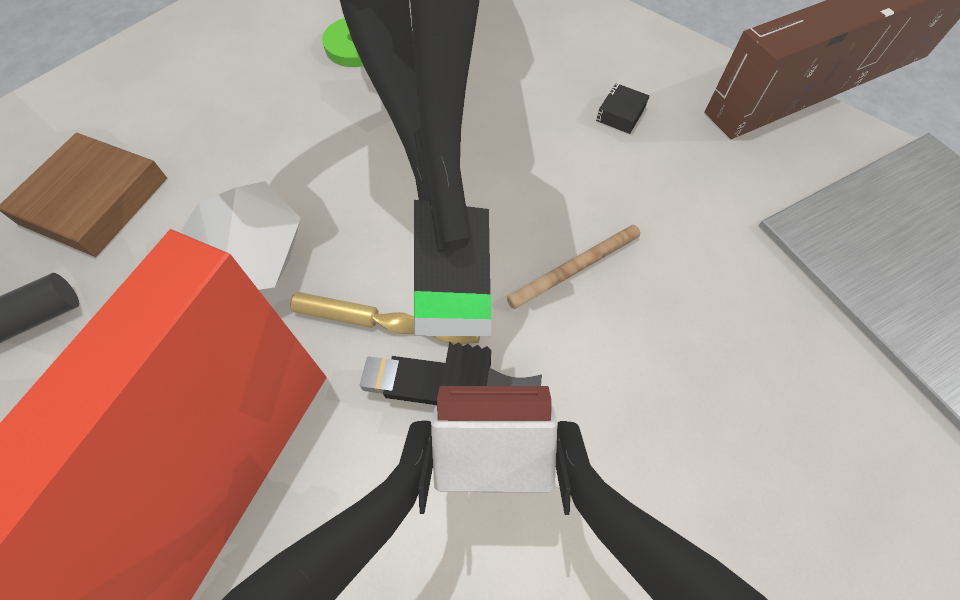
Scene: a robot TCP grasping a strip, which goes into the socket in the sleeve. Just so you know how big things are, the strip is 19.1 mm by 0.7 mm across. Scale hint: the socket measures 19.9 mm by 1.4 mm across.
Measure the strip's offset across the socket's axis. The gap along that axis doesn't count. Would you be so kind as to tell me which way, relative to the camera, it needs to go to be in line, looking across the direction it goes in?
Toward the camera

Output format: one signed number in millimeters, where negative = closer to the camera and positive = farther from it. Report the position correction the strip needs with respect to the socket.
-3.5

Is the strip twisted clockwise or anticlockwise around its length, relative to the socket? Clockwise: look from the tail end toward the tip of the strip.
Anticlockwise

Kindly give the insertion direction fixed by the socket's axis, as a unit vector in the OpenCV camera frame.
[0.01, 0.95, 0.31]

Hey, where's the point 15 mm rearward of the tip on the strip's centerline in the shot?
(453, 271)

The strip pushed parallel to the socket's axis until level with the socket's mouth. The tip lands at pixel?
(455, 386)

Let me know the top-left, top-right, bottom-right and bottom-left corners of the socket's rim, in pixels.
(451, 391), (536, 392), (537, 395), (450, 394)

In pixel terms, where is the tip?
(454, 335)

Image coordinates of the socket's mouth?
(494, 393)

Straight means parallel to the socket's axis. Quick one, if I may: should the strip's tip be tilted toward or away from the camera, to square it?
Away

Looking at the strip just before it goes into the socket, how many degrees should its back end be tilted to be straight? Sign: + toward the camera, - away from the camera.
+25°

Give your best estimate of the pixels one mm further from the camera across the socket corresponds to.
2.1

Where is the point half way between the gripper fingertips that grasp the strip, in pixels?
(449, 249)

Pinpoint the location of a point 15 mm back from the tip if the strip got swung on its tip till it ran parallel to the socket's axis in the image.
(452, 273)

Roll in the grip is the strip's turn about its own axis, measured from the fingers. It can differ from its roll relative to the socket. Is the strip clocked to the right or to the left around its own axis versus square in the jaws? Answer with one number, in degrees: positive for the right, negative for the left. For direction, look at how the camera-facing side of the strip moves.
1
